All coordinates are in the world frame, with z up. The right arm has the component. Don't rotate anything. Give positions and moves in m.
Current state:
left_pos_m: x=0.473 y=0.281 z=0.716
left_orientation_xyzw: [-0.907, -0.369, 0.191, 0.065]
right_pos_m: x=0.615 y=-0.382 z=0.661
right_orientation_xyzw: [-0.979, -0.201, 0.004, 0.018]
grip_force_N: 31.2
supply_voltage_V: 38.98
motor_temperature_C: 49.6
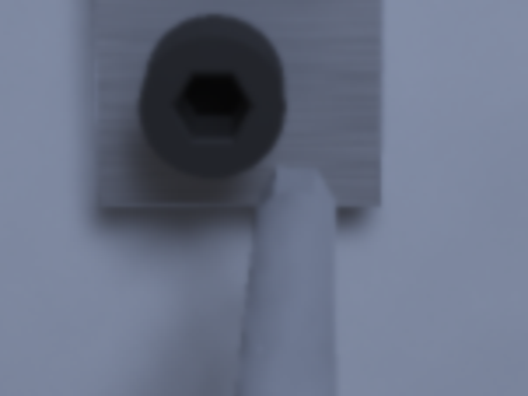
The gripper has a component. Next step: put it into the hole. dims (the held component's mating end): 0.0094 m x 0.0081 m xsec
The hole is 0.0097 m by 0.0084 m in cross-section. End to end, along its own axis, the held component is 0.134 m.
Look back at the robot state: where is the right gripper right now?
x=0.615 y=-0.382 z=0.661
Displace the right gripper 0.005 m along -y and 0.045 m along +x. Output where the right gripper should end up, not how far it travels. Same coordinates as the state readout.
x=0.660 y=-0.387 z=0.661
